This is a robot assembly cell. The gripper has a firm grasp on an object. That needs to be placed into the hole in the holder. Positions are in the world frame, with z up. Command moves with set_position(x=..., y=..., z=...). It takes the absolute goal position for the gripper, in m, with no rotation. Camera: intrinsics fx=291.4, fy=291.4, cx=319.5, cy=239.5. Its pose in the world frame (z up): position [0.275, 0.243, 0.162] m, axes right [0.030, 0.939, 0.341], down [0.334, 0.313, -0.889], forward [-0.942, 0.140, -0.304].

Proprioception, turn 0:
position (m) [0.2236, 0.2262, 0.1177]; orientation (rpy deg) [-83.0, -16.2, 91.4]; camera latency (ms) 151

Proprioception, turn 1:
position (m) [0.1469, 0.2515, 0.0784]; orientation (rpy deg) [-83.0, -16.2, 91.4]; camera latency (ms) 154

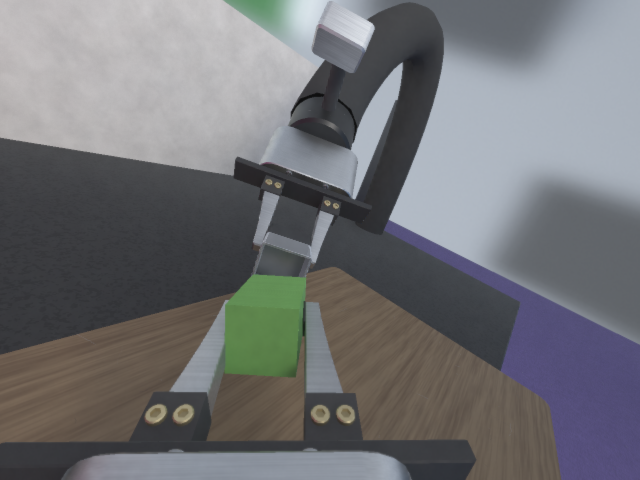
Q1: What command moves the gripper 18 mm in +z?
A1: set_position(x=0.1469, y=0.2515, z=0.0964)
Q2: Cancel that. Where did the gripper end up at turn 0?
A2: [0.2236, 0.2262, 0.1177]
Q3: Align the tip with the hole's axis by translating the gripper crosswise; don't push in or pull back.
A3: set_position(x=0.1466, y=0.2483, z=0.0821)
